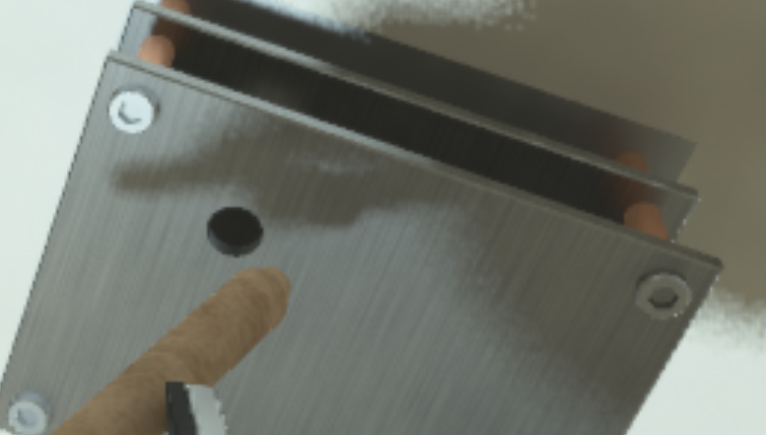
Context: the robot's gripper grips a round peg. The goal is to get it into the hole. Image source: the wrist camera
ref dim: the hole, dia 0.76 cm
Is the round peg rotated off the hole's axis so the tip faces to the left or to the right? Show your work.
Tip at (273, 284)
30 mm back along its center line: (154, 391)
If it were straight, that would be at (247, 427)
The difference has a component of 98.1 px to the left
At about 10.01 px/mm, that's 98.1 / 10.01 = 9.8 mm
Its back end leans asin(9.8 / 30) = 19° that way, so its tip points to the right
Final answer: right

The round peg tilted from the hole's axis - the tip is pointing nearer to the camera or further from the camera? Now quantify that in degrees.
1 degree further

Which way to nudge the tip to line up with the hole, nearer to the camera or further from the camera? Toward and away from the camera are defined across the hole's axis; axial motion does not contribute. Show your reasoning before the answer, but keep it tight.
Tip at (273, 284), hole at (234, 231)
Gap along the axis ≈ 26.8 mm
Pushed straight in, it lands at (291, 186)
Its miss has a component of 56.1 px nearer to the camera
Scale that way ≈ 6.73 px/mm
Offset = 56.1 / 6.73 = 8.3 mm
Final answer: further
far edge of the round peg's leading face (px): (269, 299)
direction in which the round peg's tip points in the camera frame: [0.54, -0.33, 0.77]
